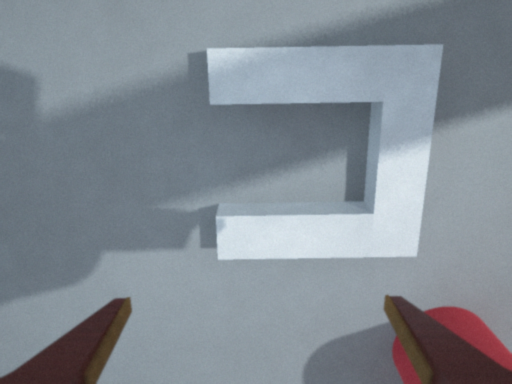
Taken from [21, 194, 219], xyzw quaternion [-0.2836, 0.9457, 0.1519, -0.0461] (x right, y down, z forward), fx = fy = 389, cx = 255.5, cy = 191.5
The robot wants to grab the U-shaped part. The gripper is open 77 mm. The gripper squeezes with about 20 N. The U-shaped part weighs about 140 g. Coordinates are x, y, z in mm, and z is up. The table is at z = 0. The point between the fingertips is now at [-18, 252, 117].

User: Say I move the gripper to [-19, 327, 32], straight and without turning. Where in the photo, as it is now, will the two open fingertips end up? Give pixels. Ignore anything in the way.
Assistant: [117, 312] and [253, 311]

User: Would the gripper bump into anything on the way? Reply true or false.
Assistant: false

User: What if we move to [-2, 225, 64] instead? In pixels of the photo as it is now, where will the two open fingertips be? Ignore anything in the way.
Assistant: [165, 161] and [353, 160]

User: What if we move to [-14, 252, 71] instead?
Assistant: [156, 234] and [342, 233]

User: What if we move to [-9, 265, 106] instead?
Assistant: [99, 302] and [328, 300]
